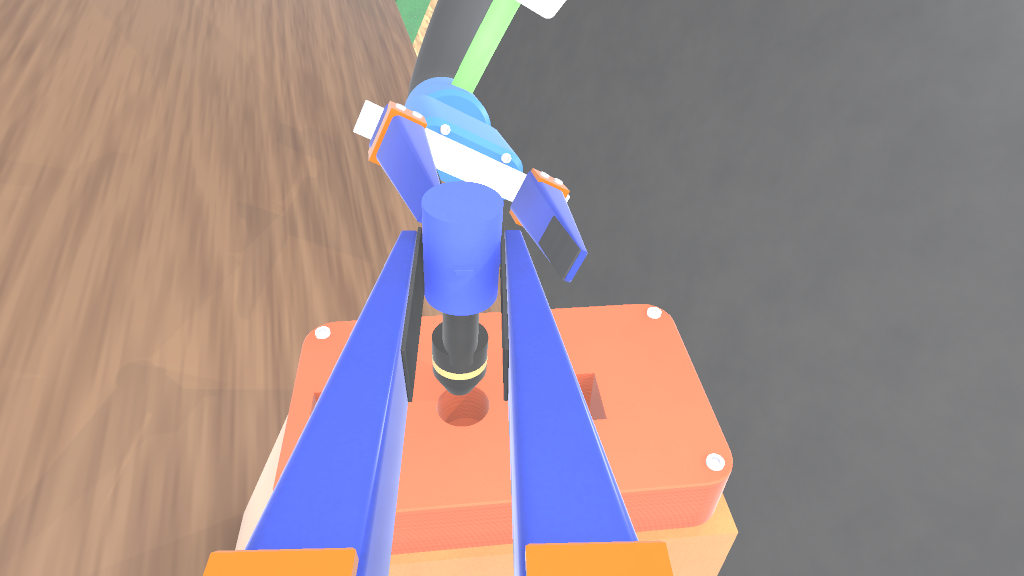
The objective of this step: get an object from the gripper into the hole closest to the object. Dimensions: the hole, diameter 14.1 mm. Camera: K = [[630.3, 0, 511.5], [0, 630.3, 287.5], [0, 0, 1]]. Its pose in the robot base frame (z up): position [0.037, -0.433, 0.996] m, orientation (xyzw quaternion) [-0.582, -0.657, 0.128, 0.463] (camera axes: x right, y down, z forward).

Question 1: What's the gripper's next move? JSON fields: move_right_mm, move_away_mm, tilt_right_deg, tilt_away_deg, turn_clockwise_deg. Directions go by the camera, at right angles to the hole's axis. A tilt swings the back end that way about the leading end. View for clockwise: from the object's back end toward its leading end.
{"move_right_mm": 0.7, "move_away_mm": -1.7, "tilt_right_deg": -3, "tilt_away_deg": -1, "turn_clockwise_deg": 0}

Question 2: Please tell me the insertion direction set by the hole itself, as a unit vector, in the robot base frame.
[0.00, 0.45, -0.89]

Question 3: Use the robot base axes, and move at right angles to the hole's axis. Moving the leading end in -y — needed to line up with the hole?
No

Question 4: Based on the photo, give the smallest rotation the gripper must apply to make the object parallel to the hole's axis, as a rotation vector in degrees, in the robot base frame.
[3, 1, 0]

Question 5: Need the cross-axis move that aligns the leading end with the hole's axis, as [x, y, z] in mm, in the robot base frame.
[1.7, 0.6, 0.3]
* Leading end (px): (459, 385)
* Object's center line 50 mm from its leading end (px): (462, 224)
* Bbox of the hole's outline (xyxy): [436, 384, 489, 426]
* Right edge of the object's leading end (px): (473, 384)

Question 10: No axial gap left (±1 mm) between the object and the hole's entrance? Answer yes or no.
No
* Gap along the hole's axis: 6 mm
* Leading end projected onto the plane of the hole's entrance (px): (460, 400)
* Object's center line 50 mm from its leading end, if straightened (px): (450, 227)
